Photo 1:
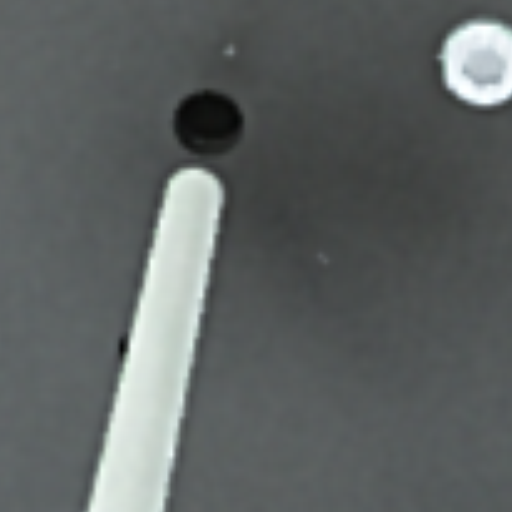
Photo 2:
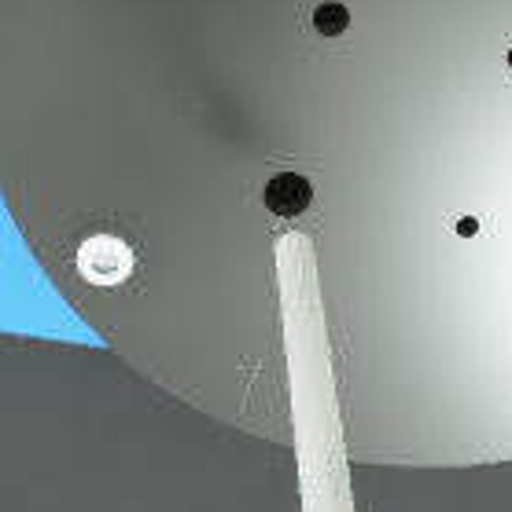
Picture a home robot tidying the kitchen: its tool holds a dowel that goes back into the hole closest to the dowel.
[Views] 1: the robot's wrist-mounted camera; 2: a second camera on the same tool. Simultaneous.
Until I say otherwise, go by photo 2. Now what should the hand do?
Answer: It's lined up and straight, so slide it straight in.
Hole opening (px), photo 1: (208, 123)
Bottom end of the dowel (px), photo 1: (194, 194)
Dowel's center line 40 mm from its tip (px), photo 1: (134, 471)
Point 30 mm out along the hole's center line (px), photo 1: (172, 289)
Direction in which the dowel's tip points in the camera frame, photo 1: [0.13, -0.41, 0.90]
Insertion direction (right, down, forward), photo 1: [0.13, -0.40, 0.91]
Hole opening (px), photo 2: (288, 194)
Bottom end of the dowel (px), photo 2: (294, 248)
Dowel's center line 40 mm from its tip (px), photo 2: (321, 455)
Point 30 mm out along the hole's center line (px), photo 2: (304, 319)
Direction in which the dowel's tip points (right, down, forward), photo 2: [-0.09, -0.47, 0.88]
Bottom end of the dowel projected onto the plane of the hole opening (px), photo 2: (287, 195)
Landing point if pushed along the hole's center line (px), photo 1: (209, 123)
